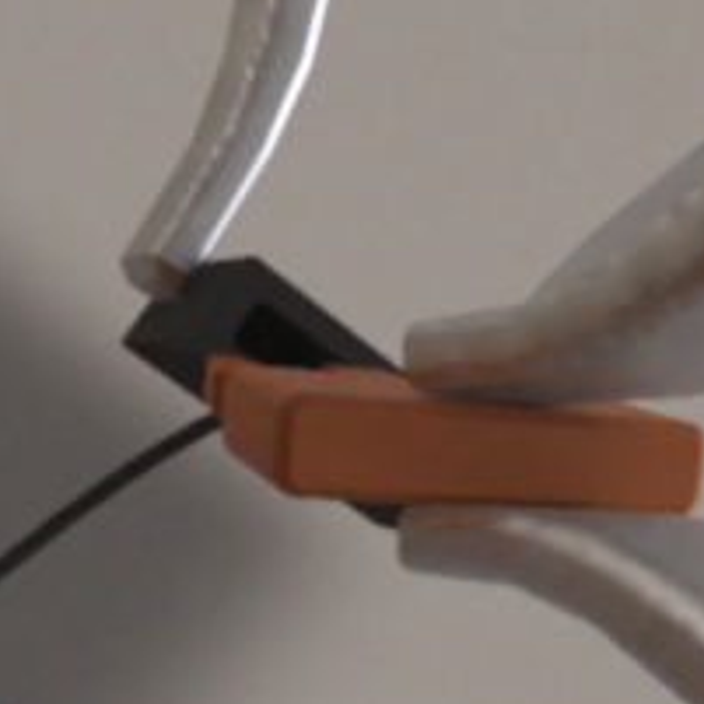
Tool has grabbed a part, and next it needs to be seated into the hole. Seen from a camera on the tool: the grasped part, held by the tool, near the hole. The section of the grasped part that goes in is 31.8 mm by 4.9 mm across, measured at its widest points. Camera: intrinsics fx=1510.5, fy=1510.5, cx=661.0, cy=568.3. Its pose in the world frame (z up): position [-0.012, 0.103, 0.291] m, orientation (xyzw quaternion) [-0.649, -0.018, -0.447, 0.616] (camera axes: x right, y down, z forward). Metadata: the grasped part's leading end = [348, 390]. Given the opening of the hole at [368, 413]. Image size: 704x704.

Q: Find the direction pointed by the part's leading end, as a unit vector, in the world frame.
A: [0.08, 1.00, 0.03]
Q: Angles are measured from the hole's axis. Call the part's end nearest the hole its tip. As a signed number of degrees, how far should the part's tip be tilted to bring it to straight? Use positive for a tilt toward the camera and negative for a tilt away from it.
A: +3.4°
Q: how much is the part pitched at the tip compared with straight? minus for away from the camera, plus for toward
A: -3.4°
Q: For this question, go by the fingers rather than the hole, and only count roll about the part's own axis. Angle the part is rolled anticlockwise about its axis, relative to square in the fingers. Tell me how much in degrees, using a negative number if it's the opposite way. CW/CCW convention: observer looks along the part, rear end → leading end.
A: -0.6
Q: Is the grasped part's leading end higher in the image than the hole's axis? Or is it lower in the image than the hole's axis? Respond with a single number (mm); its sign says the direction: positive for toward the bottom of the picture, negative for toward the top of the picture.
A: -2.1
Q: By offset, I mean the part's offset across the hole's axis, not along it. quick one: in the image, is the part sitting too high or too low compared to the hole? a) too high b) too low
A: a
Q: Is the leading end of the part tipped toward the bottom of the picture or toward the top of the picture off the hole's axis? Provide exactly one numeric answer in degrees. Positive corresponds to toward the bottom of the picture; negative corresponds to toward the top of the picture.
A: -5.1
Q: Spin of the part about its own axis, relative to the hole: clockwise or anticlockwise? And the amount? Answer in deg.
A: Anticlockwise, 31.9°
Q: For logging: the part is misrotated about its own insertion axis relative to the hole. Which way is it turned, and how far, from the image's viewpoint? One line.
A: counterclockwise 31.9 degrees
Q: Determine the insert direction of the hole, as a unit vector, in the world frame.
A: [0.08, 0.99, -0.07]
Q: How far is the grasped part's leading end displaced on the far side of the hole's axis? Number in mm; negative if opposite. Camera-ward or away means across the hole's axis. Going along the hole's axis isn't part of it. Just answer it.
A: -3.7
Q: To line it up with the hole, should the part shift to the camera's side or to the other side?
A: the other side
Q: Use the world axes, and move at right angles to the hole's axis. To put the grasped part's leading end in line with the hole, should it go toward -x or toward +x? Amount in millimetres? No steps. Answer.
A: +x, 4.2 mm
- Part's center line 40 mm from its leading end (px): [486, 450]
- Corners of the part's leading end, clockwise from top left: [207, 354], [480, 378], [475, 423], [204, 403]
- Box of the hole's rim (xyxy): [227, 296, 495, 519]
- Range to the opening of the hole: 16.4 cm
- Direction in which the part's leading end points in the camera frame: [-0.46, -0.22, 0.86]
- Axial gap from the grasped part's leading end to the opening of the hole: 3.1 mm
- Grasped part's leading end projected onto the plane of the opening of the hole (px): [337, 389]
